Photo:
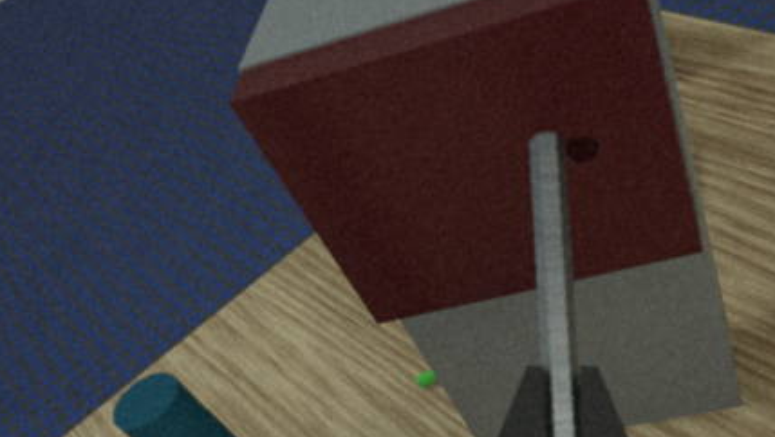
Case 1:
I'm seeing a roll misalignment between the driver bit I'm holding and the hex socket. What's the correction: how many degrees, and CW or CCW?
17° CCW
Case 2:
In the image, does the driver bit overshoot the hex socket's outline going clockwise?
Yes.
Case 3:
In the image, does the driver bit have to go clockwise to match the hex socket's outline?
No.
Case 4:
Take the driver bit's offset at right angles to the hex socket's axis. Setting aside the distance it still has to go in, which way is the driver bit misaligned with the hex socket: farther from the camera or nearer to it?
Nearer
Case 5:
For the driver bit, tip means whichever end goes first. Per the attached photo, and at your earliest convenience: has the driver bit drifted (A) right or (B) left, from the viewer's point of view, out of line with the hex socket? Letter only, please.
B
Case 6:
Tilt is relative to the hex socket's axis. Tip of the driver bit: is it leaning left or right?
Left.
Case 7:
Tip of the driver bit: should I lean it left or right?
Right.
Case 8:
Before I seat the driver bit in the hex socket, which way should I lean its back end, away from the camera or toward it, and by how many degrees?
Toward the camera, by 30 degrees.
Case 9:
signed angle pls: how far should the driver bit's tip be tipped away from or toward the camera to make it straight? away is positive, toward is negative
+30°
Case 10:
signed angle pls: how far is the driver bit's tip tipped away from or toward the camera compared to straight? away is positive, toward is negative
-30°
